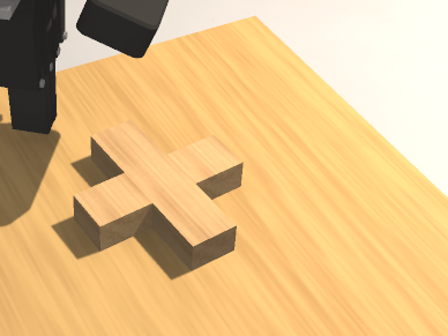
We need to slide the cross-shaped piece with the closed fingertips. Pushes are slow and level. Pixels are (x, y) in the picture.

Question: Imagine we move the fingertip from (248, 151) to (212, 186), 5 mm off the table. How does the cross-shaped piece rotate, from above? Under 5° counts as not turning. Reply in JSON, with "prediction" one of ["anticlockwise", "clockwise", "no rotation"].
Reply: {"prediction": "clockwise"}
